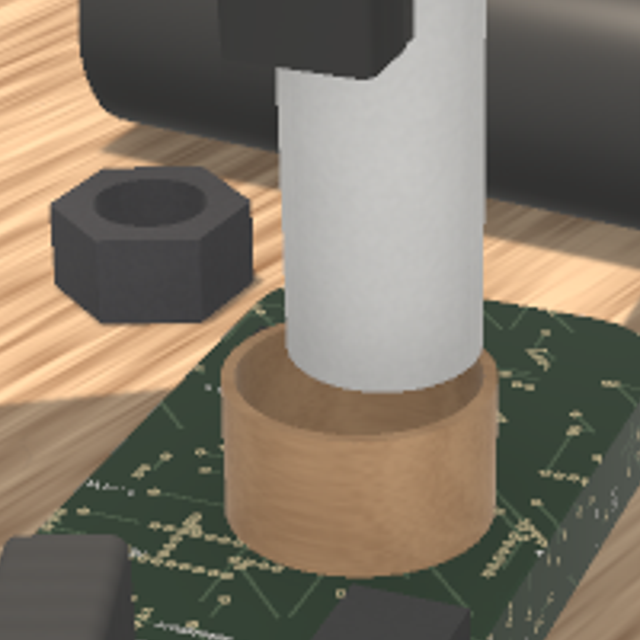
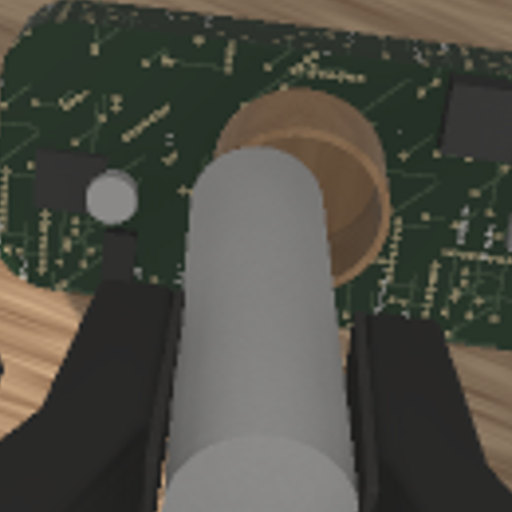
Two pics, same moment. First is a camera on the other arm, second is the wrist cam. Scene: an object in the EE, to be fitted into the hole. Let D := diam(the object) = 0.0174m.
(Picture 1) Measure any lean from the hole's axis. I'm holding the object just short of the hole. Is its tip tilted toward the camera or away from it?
Away from the camera.

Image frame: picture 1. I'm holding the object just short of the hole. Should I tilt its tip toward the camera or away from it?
Toward the camera.

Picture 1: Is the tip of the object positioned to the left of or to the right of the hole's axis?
right

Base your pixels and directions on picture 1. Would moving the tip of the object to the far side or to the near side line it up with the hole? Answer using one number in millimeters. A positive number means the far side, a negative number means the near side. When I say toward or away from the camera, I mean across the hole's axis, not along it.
-5.0

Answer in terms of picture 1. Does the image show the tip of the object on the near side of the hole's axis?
no
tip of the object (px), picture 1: x=384, y=342
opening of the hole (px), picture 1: x=359, y=374
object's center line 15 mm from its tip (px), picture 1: x=382, y=189
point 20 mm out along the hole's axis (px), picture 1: x=357, y=161
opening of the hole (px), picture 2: x=298, y=212
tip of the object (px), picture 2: x=256, y=207
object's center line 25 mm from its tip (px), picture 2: x=258, y=310
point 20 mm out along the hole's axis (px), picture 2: x=297, y=293
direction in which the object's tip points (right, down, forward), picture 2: [0.04, -0.32, 0.95]
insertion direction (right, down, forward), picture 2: [0.08, -0.32, 0.95]
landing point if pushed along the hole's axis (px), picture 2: x=256, y=205
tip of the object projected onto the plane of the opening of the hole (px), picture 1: x=384, y=347
